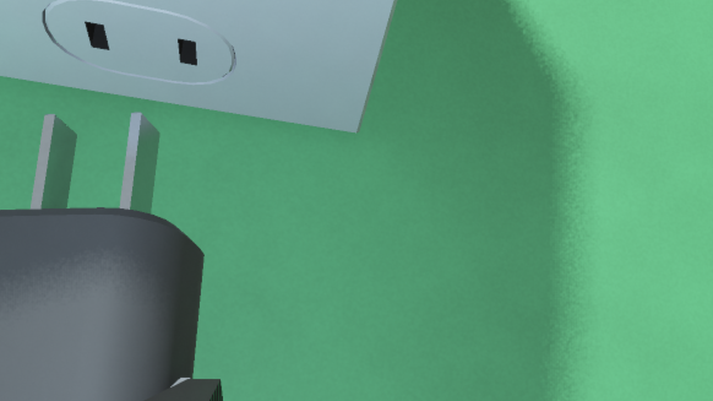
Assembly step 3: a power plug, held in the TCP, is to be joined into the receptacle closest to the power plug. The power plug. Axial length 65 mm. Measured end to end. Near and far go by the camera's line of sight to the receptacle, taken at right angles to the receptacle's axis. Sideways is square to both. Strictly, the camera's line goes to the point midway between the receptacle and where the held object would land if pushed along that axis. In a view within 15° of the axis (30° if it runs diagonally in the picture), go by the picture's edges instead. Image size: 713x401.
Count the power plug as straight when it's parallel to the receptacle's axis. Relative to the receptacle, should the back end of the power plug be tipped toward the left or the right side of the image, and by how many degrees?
Toward the left side, 2 degrees
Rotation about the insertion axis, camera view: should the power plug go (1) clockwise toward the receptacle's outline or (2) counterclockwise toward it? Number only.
1
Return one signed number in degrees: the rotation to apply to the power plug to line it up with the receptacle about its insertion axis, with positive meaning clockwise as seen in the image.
20
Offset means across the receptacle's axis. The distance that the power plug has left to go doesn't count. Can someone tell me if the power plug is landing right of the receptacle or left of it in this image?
It's landing left of it.
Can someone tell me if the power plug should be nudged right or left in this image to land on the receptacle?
It should be nudged right.
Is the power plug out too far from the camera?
Yes
